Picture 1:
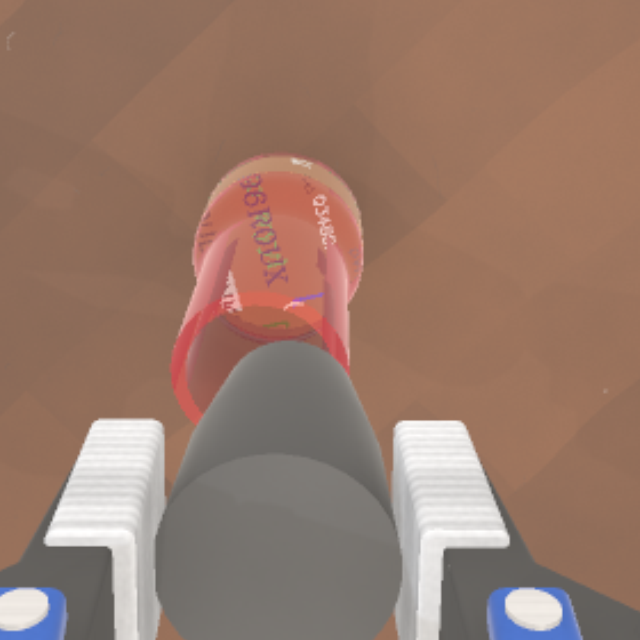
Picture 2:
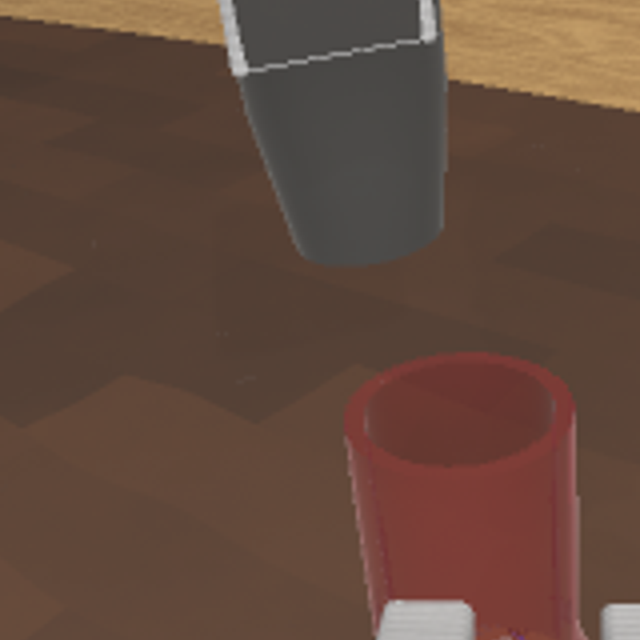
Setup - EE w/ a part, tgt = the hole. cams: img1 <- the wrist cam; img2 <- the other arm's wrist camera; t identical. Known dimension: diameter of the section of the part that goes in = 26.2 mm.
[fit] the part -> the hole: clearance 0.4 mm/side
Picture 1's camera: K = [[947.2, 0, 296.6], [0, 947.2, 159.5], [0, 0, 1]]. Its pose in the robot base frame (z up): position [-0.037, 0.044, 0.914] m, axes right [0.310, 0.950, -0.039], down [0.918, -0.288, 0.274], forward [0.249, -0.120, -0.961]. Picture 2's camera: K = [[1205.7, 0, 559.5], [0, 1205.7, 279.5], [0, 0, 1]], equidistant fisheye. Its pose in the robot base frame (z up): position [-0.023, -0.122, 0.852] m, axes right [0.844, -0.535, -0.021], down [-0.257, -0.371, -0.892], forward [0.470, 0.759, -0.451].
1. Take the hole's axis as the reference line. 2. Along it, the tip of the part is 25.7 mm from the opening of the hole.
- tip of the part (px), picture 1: (289, 402)
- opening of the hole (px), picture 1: (259, 374)
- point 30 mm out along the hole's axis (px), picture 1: (244, 472)
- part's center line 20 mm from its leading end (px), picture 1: (284, 471)
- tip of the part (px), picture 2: (370, 232)
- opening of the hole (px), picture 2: (459, 410)
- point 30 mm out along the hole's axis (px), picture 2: (445, 213)
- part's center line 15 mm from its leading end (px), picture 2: (352, 127)
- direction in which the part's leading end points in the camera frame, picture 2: [0.09, 0.89, 0.45]
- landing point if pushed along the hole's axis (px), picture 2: (386, 396)
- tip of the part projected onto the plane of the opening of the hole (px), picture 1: (296, 327)
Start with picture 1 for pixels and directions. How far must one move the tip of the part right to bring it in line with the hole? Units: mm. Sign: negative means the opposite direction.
-5.4
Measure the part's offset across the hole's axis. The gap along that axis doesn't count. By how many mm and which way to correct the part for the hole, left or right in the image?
5.4 mm left
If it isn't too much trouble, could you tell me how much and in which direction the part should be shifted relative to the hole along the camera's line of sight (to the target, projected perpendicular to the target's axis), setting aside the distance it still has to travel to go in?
10.1 mm away from the camera
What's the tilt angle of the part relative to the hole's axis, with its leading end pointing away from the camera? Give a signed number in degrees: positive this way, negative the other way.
4
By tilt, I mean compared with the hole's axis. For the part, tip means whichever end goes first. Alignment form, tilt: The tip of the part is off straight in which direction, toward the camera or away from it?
The tip is off straight by 4° away from the camera.
